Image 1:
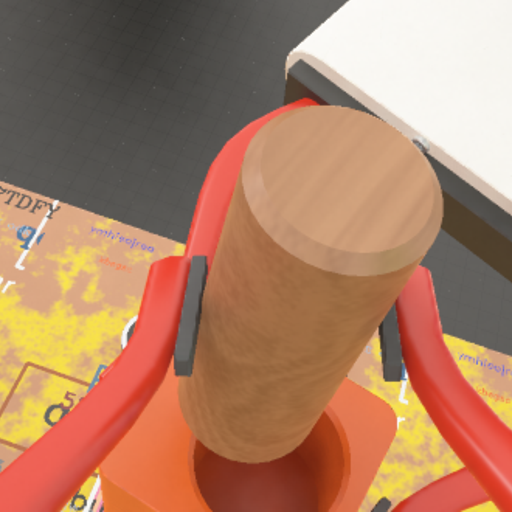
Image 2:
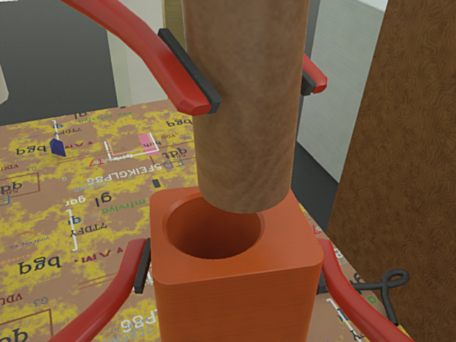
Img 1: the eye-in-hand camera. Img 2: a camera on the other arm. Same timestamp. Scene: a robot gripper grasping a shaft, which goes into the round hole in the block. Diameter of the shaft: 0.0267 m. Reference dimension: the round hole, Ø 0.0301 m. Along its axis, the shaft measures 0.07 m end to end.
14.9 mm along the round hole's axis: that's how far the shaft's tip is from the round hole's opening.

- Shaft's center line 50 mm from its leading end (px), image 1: [310, 257]
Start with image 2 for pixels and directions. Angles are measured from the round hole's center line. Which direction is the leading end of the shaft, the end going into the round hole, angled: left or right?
right
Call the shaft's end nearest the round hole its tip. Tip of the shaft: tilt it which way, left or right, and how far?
2° to the left
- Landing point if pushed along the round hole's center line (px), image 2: [242, 224]
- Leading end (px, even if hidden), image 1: [247, 394]
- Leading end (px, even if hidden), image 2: [244, 185]
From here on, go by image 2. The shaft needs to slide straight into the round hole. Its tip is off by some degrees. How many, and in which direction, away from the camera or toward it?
5 degrees, away from the camera.
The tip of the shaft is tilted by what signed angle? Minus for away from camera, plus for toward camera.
-5°
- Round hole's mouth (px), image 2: [213, 221]
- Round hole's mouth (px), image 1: [270, 456]
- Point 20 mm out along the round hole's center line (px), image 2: [213, 168]
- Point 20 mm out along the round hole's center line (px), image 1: [283, 422]
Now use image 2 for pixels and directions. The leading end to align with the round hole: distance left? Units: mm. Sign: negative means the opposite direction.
9
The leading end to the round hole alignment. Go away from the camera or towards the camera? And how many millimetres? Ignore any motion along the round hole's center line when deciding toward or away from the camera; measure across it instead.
Away, 1 mm
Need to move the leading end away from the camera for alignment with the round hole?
Yes
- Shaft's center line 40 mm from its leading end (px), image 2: [244, 54]
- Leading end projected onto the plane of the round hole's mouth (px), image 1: [240, 421]
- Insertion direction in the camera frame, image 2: [-0.01, 0.83, 0.56]
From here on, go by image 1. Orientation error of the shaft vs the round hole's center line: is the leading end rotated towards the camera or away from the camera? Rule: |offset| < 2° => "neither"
Towards
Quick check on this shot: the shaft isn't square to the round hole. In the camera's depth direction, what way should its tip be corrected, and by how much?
Away from the camera, 4°
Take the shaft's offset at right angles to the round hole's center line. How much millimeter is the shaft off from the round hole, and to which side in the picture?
8 mm to the left
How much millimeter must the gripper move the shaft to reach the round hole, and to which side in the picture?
8 mm to the right
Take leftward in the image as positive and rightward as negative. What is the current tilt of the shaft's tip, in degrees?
4°
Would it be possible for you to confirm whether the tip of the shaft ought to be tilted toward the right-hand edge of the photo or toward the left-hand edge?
It ought to be tilted toward the right-hand edge.
